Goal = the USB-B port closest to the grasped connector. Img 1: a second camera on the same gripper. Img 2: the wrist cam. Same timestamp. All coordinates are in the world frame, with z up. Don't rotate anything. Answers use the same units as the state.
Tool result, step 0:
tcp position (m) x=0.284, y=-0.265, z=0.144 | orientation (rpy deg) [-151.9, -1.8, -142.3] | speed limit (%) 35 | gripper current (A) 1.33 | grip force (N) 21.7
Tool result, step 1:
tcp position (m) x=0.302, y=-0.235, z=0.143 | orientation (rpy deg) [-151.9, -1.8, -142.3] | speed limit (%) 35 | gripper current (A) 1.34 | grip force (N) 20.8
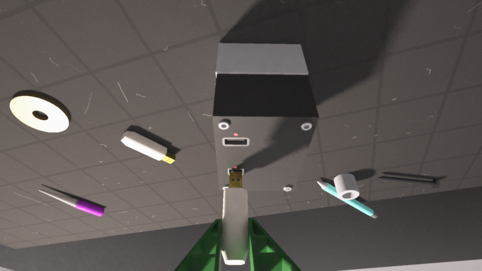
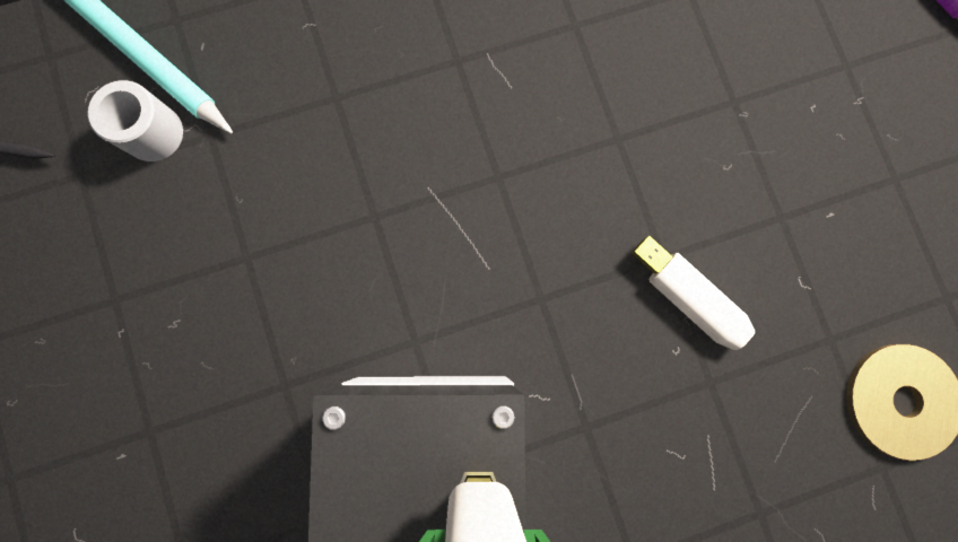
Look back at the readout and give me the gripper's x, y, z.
x=0.302, y=-0.235, z=0.143

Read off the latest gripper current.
1.34 A
